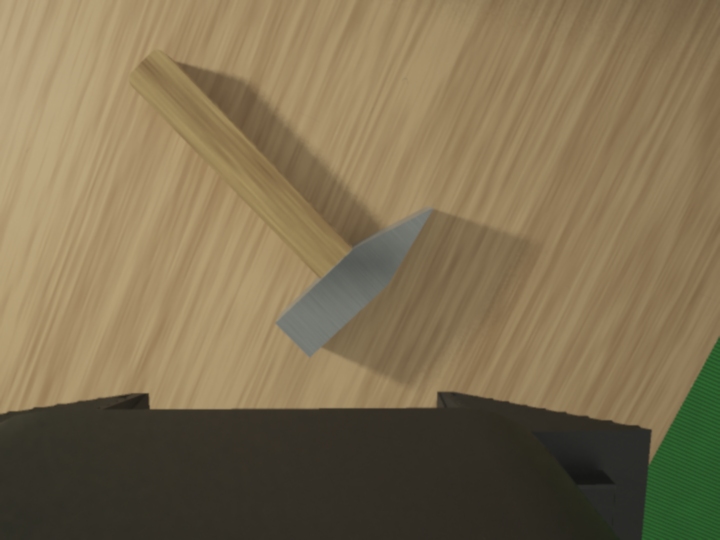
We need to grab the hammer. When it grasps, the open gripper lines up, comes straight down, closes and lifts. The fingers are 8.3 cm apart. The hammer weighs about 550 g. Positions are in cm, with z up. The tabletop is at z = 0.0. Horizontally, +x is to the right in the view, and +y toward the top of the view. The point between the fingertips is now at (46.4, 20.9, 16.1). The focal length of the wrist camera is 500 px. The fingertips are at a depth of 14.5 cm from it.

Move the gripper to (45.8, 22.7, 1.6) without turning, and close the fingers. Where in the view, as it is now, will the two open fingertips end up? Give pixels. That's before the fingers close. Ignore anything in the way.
(236, 272) and (381, 272)

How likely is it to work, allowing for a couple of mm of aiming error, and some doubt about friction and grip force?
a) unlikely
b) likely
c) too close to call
a

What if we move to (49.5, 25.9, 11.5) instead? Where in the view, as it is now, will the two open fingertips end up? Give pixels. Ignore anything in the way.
(275, 225) and (499, 225)

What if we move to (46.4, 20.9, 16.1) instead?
(150, 409) and (436, 408)

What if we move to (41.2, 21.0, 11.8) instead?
(52, 358) and (276, 358)

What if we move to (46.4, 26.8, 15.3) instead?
(149, 203) and (435, 204)
